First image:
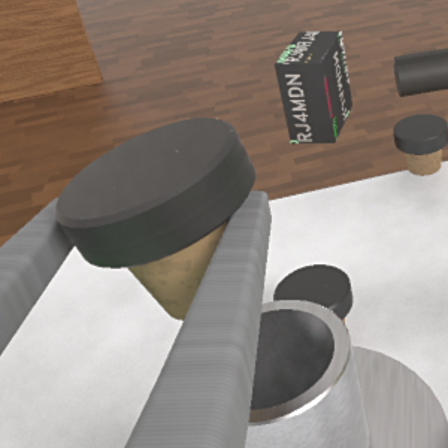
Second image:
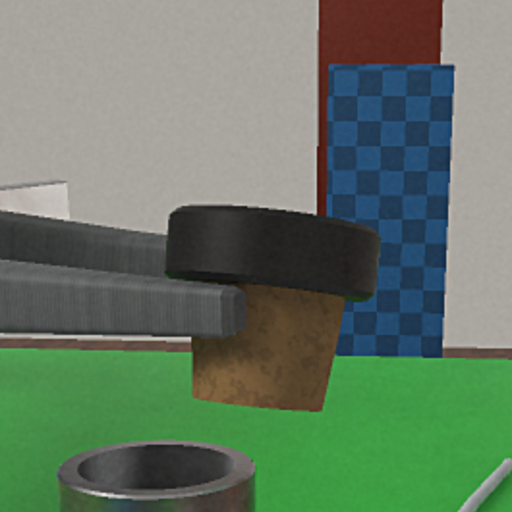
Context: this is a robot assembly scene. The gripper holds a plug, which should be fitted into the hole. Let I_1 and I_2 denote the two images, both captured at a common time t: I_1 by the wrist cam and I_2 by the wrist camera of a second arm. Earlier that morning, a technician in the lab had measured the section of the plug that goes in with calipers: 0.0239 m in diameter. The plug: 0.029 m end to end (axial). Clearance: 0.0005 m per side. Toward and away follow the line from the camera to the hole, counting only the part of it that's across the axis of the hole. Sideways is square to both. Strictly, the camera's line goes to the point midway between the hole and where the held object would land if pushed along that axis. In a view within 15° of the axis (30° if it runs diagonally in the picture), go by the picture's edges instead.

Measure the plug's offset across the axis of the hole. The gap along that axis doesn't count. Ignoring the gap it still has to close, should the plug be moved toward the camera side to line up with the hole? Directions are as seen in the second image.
Yes
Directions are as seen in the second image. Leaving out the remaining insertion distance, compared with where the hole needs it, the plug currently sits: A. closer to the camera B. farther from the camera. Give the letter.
B
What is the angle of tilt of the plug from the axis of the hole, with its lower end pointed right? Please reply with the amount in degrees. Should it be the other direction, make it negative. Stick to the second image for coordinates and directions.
-6.8
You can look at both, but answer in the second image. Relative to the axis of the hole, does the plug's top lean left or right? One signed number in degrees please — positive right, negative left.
6.8
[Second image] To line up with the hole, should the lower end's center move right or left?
left
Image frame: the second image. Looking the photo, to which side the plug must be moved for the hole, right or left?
Left
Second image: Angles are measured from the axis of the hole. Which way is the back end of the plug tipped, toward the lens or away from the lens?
Away from the lens
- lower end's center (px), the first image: (215, 281)
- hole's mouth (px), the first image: (269, 355)
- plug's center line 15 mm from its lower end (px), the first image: (180, 223)
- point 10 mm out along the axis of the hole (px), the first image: (259, 317)
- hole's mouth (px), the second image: (157, 465)
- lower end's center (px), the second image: (257, 403)
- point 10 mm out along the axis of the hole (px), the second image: (154, 404)
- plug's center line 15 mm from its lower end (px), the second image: (267, 310)
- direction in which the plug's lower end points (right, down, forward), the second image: [-0.11, 0.99, 0.11]
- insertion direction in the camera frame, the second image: [0.00, 0.95, 0.30]
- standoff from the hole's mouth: 8.9 mm
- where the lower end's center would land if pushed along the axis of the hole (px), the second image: (257, 456)
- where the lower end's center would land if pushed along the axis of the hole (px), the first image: (225, 314)
